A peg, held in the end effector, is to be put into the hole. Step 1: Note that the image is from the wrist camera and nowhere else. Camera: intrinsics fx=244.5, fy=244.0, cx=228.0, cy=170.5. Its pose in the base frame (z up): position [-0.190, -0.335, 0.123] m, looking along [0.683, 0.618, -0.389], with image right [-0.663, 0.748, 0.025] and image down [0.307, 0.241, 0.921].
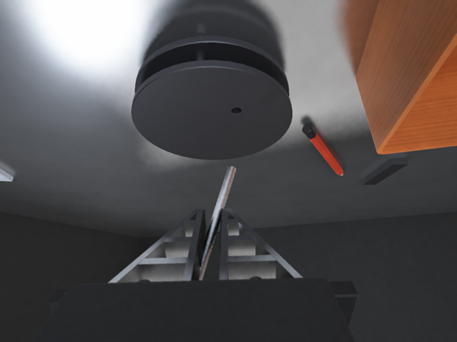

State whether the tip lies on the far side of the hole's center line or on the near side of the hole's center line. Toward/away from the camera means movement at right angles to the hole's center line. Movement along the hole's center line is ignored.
Far side

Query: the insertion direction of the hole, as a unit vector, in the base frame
[0.00, 0.00, -1.00]

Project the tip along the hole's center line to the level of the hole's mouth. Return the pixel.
x=230, y=121

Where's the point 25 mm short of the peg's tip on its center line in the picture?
x=220, y=206

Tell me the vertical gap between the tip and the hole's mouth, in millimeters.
33.5

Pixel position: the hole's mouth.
x=236, y=110

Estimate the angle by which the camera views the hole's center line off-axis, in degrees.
53

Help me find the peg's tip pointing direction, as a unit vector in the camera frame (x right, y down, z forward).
[0.27, -0.84, 0.47]

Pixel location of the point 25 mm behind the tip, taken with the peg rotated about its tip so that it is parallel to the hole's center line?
x=233, y=209

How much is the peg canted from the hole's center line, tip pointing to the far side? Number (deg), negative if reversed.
+7

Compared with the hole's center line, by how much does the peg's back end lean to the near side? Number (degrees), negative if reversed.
+7

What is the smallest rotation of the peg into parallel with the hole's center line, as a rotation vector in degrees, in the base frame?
[-17, -7, 0]

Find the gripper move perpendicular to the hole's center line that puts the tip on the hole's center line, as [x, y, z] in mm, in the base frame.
[-10.5, -4.7, 0.0]

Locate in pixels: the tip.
x=232, y=168
